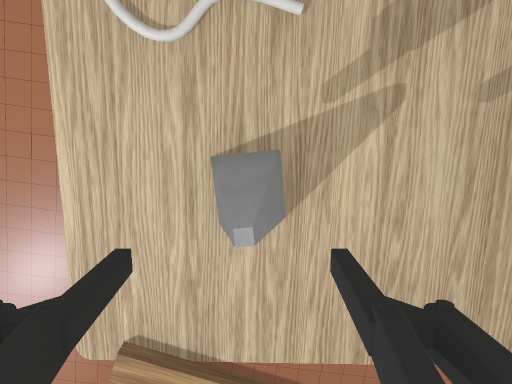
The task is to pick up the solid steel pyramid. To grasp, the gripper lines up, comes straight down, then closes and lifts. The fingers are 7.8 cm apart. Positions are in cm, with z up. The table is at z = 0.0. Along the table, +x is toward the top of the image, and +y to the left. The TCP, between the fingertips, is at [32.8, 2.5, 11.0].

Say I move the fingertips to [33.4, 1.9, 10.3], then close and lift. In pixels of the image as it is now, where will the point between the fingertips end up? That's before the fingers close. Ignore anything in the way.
[248, 238]

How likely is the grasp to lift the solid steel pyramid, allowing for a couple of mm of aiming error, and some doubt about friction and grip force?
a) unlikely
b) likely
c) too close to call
a

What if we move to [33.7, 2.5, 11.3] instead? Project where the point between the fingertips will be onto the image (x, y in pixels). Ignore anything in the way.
[230, 241]

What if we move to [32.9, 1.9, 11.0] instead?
[246, 257]

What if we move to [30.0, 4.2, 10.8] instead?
[193, 320]

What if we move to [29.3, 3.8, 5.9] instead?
[214, 283]

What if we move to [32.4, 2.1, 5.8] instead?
[245, 229]

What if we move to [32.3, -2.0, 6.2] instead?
[324, 233]
